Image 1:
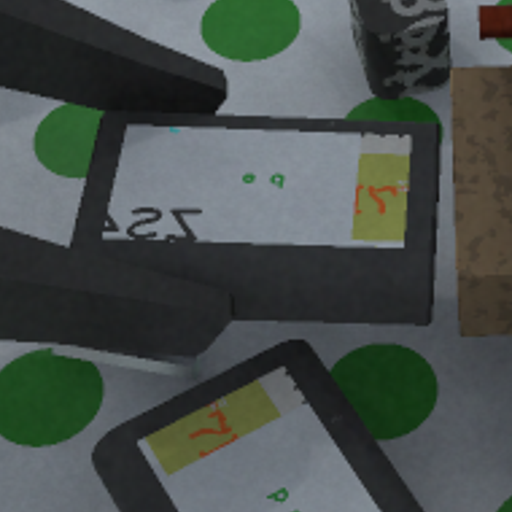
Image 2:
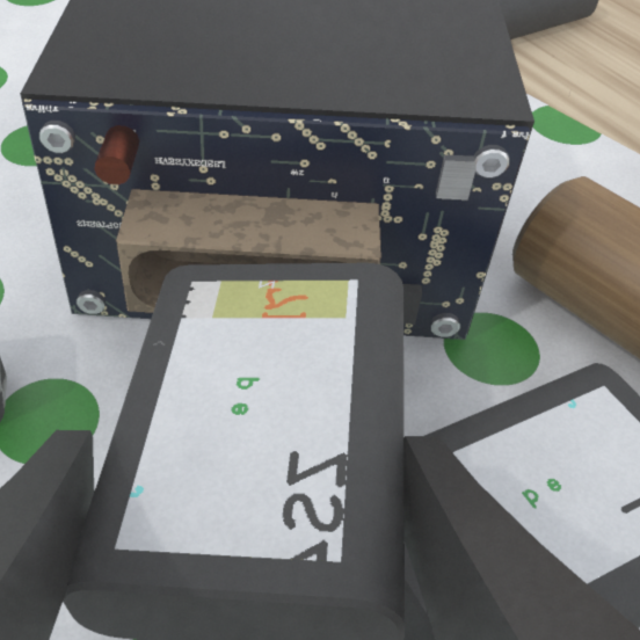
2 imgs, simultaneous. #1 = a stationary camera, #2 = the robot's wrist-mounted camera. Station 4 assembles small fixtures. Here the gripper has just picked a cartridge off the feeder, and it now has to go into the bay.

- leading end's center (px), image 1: (436,221)
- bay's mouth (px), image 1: (454,199)
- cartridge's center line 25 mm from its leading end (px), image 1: (290,216)
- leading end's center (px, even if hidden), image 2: (281,292)
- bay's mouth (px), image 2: (247,286)
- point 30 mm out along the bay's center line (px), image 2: (230,425)
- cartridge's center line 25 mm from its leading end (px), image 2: (263,404)
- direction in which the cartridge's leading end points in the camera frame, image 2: [0.13, -0.68, 0.72]
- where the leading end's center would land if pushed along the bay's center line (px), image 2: (282,279)
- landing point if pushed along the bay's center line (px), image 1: (455,220)
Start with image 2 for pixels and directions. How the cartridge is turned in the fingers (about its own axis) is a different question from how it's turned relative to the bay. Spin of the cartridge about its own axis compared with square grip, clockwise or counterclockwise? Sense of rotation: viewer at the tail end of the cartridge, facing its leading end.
counterclockwise
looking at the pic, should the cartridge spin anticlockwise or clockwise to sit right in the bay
clockwise
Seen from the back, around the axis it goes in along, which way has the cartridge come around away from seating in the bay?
Counterclockwise
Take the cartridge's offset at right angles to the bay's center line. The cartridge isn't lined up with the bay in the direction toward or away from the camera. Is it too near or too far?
Too near
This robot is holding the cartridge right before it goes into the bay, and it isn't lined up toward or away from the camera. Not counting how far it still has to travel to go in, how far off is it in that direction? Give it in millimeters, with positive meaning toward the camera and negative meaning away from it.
+2.6 mm
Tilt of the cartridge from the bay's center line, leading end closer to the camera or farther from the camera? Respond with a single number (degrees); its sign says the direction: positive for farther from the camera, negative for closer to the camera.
+3
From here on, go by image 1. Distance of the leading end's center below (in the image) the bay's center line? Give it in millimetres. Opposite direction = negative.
+3.6
